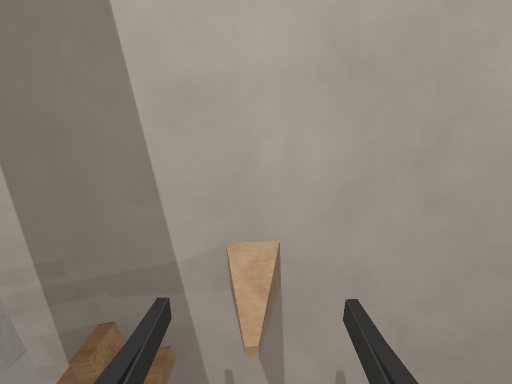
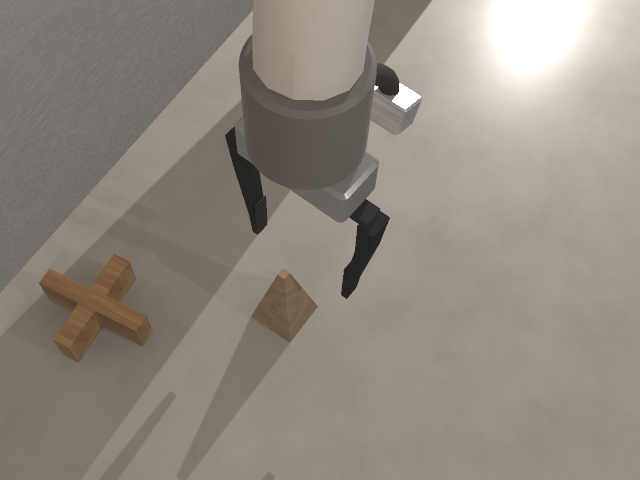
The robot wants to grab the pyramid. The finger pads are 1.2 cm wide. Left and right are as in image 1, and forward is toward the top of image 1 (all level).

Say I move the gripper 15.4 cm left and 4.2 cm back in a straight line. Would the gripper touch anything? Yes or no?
Yes
